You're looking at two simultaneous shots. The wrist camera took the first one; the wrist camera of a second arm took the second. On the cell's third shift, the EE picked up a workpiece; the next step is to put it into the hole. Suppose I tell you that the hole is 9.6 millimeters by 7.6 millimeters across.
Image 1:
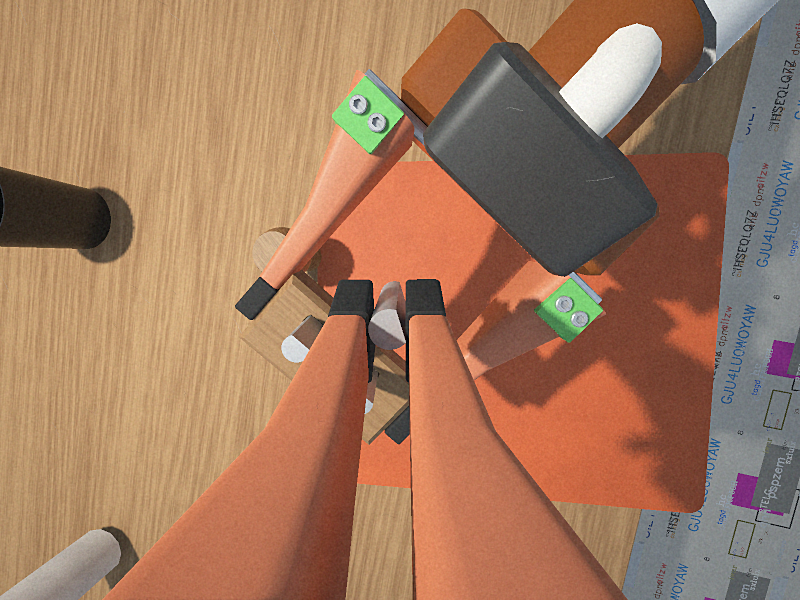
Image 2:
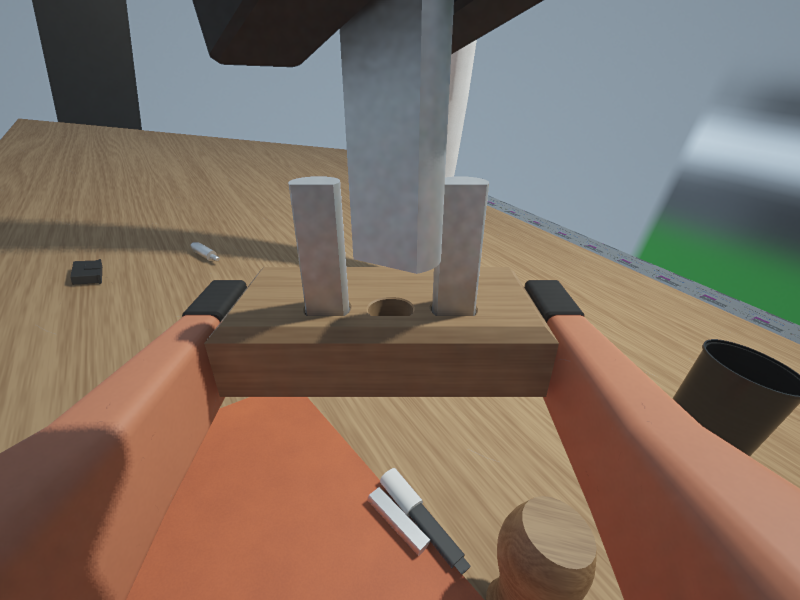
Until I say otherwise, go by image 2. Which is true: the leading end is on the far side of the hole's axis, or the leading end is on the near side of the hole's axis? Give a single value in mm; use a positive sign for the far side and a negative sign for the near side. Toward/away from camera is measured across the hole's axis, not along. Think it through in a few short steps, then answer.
Image 2: leading end at [397, 257], hole at [390, 308]
Image 1: leading end at [395, 295], hole at [340, 349]
Let g be the gap along the axis, d the offset away from image 2's camera, and s the offset to the right in image 2
s ≈ 1.0 mm
In image 2 it looks 5.2 mm out along the axis: 0.87 g + 0.5 d = 5.2
In image 1 it looks -22.0 mm out along the axis: 0.35 g + 0.91 d - 0.24 s = -22.0
Solving: g = 25.3 mm, d = -33.6 mm
Answer: -33.6

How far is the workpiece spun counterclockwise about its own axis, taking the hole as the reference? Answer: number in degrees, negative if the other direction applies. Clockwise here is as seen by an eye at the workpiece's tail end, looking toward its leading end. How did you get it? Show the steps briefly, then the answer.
Across its leading end, its midline runs from [361, 250] to [436, 266]
Matched to the hole, that would run from [353, 258] to [440, 257]
So it's rolled about 31° clockwise
Answer: -31
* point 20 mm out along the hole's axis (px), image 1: [331, 368]
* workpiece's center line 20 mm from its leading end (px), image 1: [392, 310]
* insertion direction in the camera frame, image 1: [0.01, -0.19, 0.98]
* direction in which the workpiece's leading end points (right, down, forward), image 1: [0.02, -0.21, 0.98]
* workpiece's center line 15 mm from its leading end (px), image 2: [396, 95]
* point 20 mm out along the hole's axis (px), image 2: [389, 215]
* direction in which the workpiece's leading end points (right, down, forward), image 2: [0.00, 0.89, 0.46]
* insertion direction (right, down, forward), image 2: [0.00, 0.88, 0.48]
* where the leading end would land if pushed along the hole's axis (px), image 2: [397, 431]
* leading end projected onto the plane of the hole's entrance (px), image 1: [396, 283]
